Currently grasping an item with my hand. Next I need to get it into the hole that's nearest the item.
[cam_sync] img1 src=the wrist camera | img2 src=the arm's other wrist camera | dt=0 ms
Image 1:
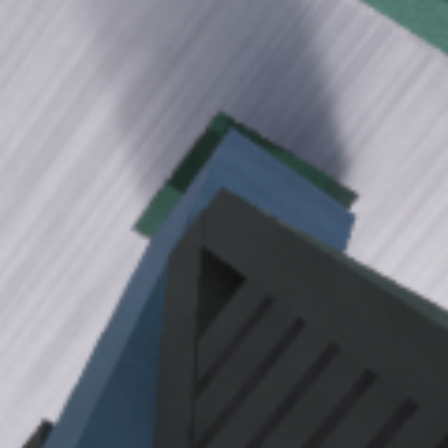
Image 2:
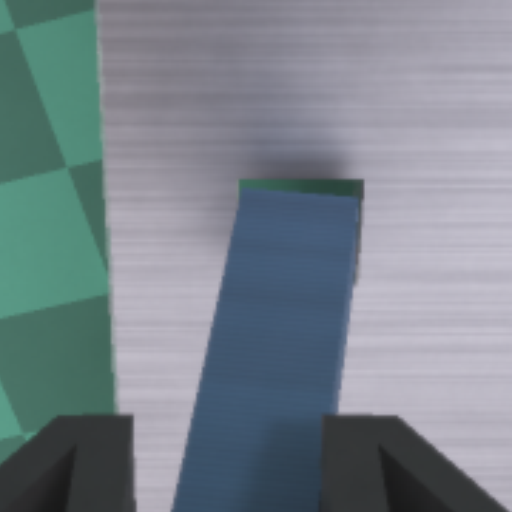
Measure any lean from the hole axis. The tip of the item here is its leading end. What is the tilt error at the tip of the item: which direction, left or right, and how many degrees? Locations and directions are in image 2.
Right, 9°
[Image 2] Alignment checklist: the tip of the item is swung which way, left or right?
right
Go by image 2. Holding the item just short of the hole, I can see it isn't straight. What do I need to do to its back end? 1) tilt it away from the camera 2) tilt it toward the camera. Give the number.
2
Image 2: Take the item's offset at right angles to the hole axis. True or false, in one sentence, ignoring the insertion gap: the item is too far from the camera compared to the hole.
False, it is not too far from the camera.
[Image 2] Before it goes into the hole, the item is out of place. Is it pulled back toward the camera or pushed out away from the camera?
Pulled back
